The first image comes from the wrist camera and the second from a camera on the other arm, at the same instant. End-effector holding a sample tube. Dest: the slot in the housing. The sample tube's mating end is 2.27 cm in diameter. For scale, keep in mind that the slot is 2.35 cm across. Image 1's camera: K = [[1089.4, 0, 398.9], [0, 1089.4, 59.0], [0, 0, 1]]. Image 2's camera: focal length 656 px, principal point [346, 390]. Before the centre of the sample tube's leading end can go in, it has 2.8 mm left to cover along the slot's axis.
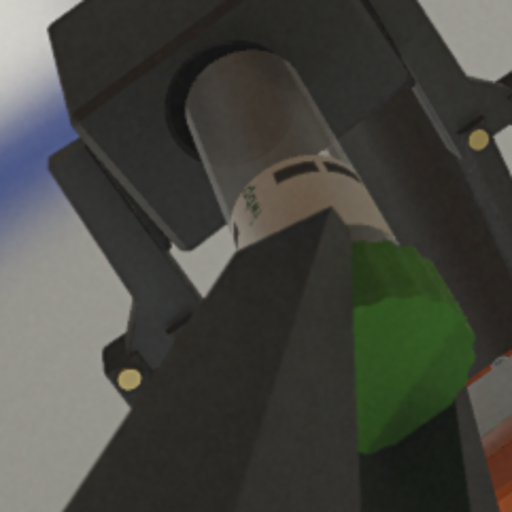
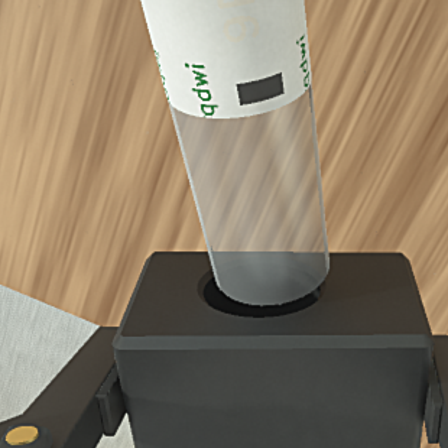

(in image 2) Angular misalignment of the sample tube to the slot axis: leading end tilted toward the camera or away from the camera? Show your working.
If it were straight, the sample tube would be seen about 63° from end-on
It's seen about 53° from end-on
Its rear end leans 63 - 53 = 10° toward the camera, so its leading end points away from the camera
So: Away
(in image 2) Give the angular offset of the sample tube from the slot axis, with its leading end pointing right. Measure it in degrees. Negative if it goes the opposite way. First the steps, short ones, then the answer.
Leading end at [273, 271]
30 mm back along its center line: [246, 125]
If it were straight, that would be at [266, 111]
The difference has a component of 20.6 px left
At about 6.02 px/mm, that's 20.6 / 6.02 = 3.4 mm
Its rear end leans asin(3.4 / 30) = 7° that way, so its leading end points right
So: +7
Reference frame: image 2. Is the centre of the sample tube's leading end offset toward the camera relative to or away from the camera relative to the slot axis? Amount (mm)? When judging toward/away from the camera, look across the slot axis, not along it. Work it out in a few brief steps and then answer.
Image 2: leading end at [273, 271], slot at [262, 284]
Image 1: leading end at [244, 100], slot at [232, 104]
Let g be the gap along the axis, d the offset away from image 2's camera, and s the offset to the right in image 2
s ≈ 2.3 mm
In image 2 it looks 2.6 mm out along the axis: 0.88 g + 0.47 d = 2.6
In image 1 it looks 0.7 mm out along the axis: 0.38 g - 0.92 d - 0.09 s = 0.7
Solving: g = 2.9 mm, d = 0.2 mm
So: Away, 0.2 mm
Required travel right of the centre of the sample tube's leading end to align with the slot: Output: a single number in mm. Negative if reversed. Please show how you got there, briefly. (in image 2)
Leading end at [273, 271], slot at [262, 284]
Gap along the axis ≈ 2.8 mm
Pushed straight in, it lands at [273, 284]
Its miss has a component of 11.5 px right
Scale that way ≈ 5.02 px/mm
Offset = 11.5 / 5.02 = 2.3 mm
So: -2.3
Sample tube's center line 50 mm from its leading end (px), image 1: [324, 264]
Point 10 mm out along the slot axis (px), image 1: [243, 121]
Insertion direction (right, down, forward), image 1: [-0.35, -0.27, 0.90]
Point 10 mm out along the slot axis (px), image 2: [259, 238]
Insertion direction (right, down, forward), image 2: [-0.03, 0.80, 0.60]
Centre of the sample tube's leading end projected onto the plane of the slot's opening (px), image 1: [240, 95]
